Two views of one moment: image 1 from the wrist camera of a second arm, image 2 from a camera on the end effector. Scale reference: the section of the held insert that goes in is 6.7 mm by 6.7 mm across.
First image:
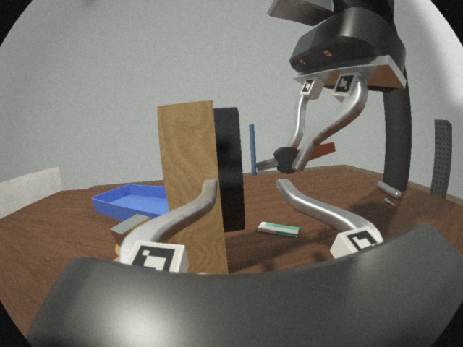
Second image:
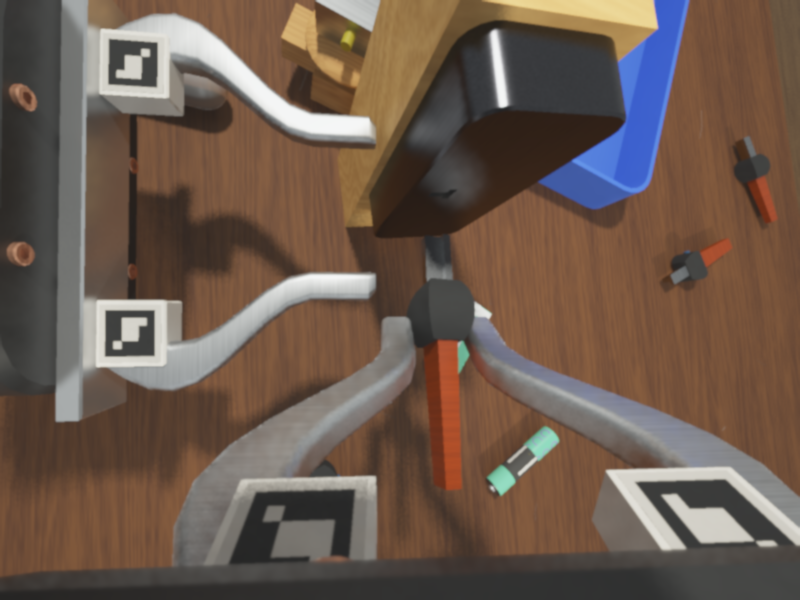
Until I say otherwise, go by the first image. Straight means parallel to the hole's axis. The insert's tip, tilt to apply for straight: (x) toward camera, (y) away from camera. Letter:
x
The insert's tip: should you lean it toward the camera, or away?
toward
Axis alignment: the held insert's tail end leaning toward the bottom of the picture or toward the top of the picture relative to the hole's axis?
up
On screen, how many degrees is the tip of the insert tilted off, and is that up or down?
11°, down
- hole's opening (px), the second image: (441,194)
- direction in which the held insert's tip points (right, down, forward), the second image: [-0.02, -0.95, 0.30]
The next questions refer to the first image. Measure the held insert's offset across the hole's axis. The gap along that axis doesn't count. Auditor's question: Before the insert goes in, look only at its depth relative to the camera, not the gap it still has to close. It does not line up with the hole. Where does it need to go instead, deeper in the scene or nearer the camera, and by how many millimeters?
Deeper in the scene, 2 mm
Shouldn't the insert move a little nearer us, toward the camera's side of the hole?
No
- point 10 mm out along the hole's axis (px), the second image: (445,229)
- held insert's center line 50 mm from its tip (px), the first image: (319,150)
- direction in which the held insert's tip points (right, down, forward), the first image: [-0.96, 0.27, 0.08]
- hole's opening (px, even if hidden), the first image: (239,165)
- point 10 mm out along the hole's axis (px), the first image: (253,164)
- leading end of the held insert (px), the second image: (434,238)
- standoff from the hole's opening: 12 mm
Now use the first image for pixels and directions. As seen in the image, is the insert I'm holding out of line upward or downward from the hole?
downward
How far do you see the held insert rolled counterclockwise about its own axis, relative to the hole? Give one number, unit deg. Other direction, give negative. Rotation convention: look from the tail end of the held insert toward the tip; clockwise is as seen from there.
-1
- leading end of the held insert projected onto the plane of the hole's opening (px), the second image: (428,197)
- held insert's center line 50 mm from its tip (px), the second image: (443,423)
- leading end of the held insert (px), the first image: (257,168)
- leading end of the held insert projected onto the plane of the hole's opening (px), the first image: (240,169)
